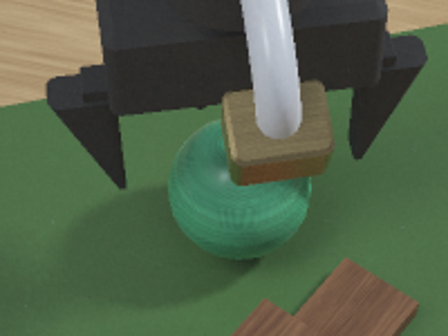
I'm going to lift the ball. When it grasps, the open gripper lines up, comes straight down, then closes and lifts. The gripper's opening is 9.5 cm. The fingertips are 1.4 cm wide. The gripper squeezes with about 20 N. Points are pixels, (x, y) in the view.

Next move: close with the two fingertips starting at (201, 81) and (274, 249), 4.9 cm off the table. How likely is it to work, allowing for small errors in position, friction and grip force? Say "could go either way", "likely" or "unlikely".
could go either way
